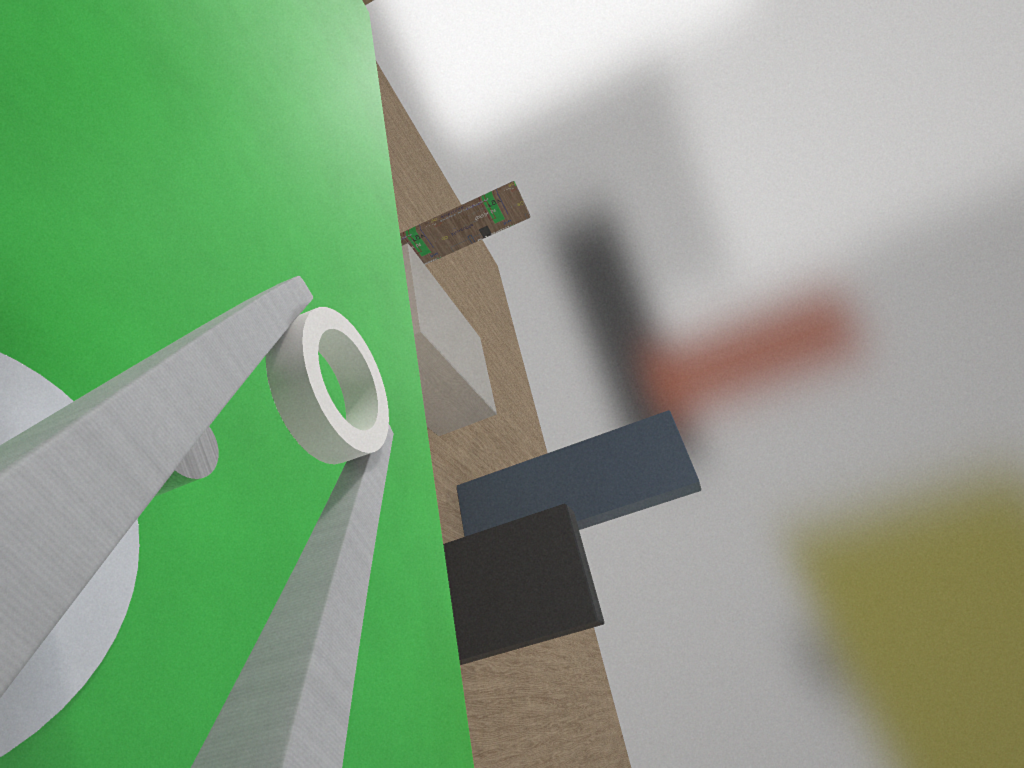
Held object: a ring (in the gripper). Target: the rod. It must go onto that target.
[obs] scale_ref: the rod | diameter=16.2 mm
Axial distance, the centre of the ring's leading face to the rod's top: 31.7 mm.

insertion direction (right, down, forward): [-0.91, 0.35, 0.20]
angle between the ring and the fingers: 90 degrees
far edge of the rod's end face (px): [213, 434]

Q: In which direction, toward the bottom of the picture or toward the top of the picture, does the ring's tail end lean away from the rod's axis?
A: down

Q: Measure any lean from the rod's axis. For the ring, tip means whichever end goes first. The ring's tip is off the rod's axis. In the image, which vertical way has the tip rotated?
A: Up

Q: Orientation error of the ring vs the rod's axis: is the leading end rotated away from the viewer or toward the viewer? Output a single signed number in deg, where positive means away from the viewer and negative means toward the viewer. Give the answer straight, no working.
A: -1

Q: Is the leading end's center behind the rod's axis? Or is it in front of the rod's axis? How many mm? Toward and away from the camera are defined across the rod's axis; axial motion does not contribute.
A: 2.8 mm behind

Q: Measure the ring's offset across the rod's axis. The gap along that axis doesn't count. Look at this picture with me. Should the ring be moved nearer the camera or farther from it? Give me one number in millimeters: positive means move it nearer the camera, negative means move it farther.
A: +2.8 mm
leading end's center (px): [316, 391]
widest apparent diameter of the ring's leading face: 152 px
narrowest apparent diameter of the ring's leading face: 77 px
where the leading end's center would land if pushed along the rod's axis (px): [198, 440]
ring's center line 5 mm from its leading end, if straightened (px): [335, 383]
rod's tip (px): [190, 444]
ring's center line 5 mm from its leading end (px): [336, 384]
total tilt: 2 degrees
